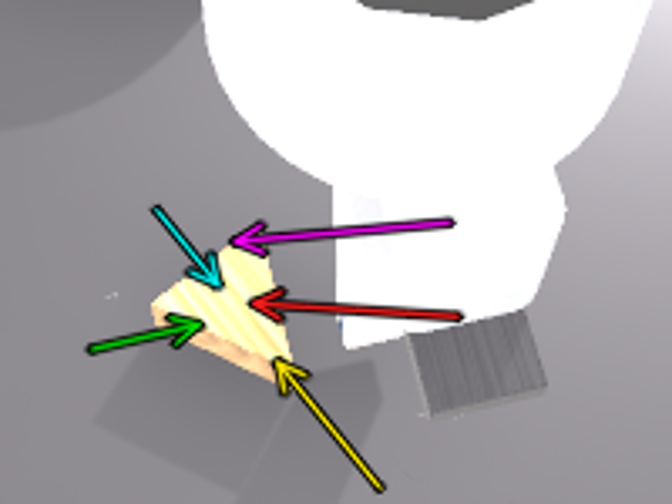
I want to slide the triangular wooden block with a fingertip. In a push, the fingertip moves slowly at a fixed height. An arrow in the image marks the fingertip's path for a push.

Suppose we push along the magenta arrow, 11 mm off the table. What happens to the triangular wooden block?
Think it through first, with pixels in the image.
The push goes from (450, 222) to (235, 241).
In the image, it goes mostly left.
The center of mass is at (235, 309). Projected to the push's height, it's at (234, 305).
The push's line passes above the center of mass.
Pushing left, above the center of mass, turns it counterclockwise.
Answer: It slides, and turns counterclockwise by about 40° (seen from above).
